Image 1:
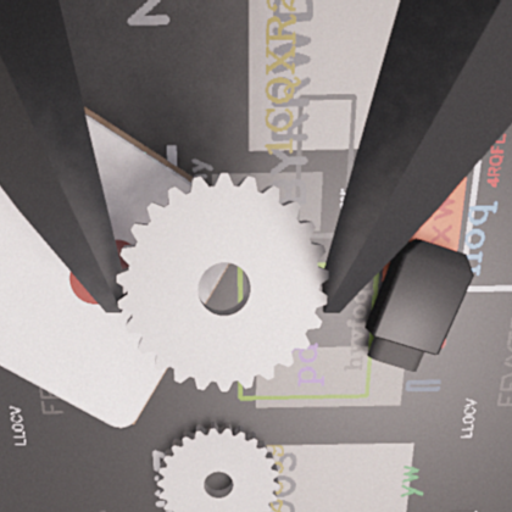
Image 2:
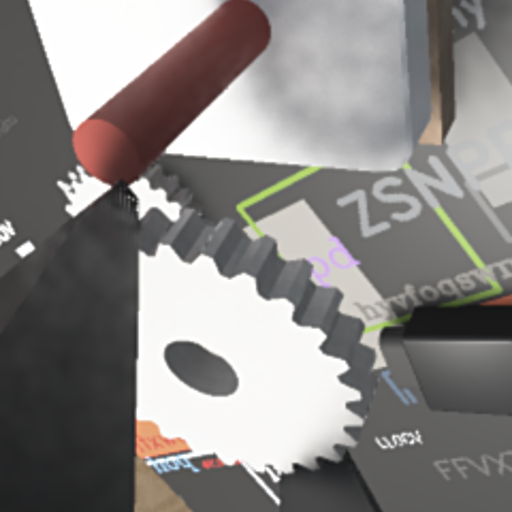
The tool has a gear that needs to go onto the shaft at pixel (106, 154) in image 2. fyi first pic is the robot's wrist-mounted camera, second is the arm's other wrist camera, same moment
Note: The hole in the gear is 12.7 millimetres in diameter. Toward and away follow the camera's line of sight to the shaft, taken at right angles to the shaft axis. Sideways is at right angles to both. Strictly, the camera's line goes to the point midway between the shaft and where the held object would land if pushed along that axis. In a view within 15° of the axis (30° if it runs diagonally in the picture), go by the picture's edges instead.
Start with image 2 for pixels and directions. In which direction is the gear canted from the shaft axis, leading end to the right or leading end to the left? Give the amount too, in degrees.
left, 4 degrees
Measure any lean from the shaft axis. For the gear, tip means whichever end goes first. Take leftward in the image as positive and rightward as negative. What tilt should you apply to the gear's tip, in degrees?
-4°
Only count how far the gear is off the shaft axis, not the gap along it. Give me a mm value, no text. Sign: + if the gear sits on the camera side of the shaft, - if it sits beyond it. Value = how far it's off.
-8.9
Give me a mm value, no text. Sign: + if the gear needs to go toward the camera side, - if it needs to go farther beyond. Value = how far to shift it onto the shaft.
8.9
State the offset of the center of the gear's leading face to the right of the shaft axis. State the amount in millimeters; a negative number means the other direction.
+31.5
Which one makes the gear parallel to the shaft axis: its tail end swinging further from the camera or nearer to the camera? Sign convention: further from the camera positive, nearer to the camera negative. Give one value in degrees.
-1
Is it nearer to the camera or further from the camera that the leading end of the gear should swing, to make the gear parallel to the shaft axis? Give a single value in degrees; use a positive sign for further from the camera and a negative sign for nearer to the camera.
+1
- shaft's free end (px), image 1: [93, 280]
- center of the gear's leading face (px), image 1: [221, 284]
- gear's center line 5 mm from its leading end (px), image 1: [223, 287]
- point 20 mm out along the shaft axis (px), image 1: [77, 293]
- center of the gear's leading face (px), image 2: [221, 332]
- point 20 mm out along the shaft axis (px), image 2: [24, 230]
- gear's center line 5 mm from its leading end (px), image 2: [208, 355]
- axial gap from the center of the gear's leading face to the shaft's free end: 5.2 mm
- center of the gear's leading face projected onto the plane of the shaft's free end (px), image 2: [235, 310]
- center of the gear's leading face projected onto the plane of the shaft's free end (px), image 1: [221, 281]
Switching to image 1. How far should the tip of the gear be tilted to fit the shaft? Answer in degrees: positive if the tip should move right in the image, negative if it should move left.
+4°
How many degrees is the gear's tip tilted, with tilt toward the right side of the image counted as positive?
-4°
